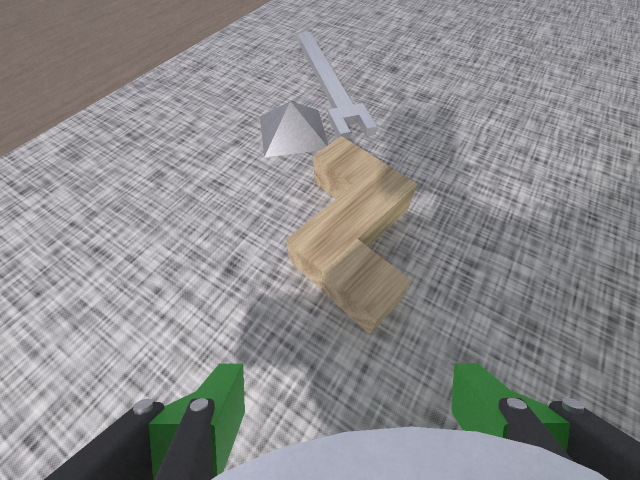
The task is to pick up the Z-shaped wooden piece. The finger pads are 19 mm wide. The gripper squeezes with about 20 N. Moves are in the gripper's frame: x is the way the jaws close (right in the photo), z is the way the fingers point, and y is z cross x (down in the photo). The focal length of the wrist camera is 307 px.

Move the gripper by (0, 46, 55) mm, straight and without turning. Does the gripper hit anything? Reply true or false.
true

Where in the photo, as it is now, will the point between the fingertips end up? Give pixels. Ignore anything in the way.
(338, 405)

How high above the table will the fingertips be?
-30 mm
